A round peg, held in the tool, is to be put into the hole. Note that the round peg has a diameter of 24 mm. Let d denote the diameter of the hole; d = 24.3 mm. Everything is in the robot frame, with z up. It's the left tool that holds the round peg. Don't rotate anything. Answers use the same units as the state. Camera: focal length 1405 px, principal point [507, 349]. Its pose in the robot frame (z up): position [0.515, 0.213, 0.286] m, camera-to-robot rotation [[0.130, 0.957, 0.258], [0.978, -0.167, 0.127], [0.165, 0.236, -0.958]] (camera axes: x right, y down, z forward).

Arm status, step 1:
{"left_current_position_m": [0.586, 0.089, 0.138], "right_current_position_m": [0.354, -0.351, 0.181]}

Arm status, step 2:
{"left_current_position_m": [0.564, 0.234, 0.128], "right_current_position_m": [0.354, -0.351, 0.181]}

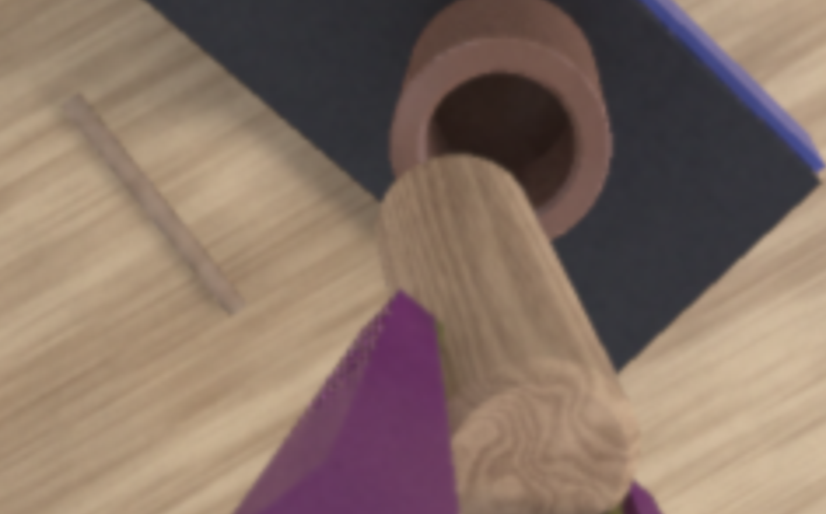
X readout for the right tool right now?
0.354
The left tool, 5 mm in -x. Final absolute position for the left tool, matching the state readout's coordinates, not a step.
[0.559, 0.234, 0.128]
